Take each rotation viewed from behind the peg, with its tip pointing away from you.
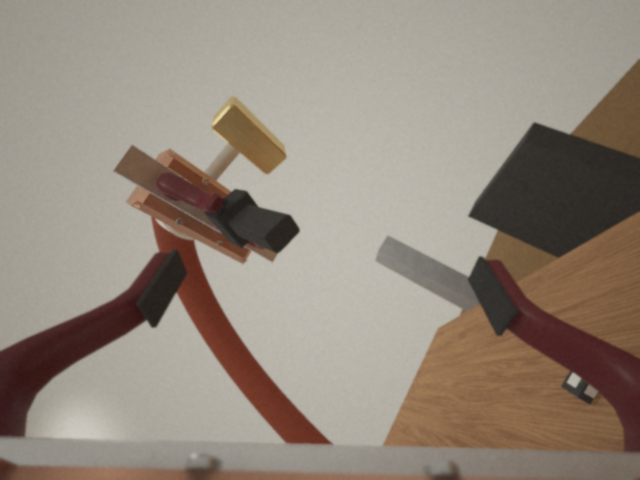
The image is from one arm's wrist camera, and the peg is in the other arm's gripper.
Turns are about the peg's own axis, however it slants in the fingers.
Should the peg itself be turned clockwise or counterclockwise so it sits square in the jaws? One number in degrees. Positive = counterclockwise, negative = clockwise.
-17
